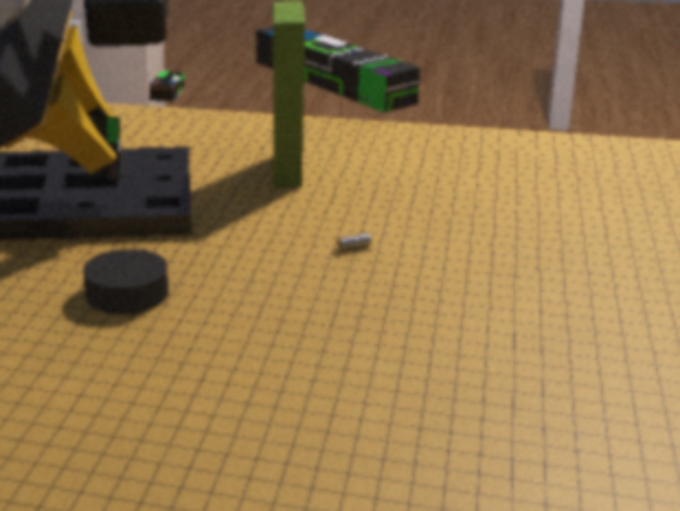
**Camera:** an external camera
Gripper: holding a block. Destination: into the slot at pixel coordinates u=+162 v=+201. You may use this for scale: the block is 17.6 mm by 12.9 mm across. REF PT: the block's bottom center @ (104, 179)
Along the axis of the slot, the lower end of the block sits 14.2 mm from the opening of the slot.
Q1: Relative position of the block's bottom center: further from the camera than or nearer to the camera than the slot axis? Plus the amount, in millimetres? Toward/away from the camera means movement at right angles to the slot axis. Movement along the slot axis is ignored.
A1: Can't tell exactly from this view: probably between 2.0 mm nearer and 11.0 mm further. A closer look or another angle would help.
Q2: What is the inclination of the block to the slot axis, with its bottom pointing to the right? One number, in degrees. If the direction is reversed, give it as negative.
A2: -2
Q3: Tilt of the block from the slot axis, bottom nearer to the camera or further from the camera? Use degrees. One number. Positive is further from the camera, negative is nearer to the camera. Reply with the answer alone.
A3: -22
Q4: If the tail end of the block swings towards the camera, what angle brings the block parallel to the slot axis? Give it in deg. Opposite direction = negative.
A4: 22
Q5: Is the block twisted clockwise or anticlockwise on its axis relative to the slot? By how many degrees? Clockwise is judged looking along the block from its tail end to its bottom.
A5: Can't tell exactly from this view: probably between 30 degrees clockwise and 2 degrees anticlockwise. I'd look again from closer, or from another side.
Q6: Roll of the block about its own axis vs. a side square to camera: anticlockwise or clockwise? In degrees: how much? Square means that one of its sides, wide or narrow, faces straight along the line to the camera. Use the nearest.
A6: Can't tell exactly from this view: probably between 29 degrees clockwise and 3 degrees anticlockwise. A closer look or another angle would help.
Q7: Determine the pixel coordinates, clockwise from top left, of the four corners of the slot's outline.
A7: (145, 197), (179, 196), (179, 206), (144, 207)
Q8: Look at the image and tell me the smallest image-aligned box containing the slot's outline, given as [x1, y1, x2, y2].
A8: [144, 196, 179, 207]
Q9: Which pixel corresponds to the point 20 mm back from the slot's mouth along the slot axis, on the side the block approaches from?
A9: (160, 168)
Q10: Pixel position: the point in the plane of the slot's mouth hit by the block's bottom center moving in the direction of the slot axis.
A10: (106, 203)
